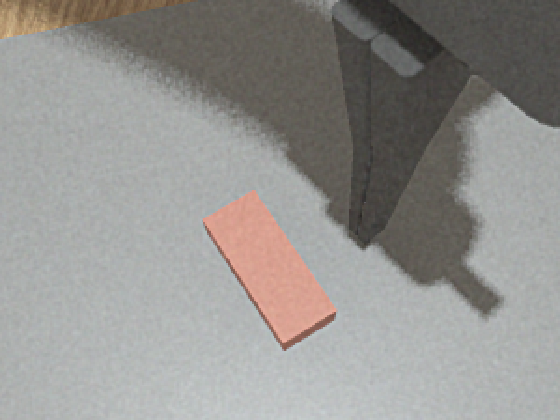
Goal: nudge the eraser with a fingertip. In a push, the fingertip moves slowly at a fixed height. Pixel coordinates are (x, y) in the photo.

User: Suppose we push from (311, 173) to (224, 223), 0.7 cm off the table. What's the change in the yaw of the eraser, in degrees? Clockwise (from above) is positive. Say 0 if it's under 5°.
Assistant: -31
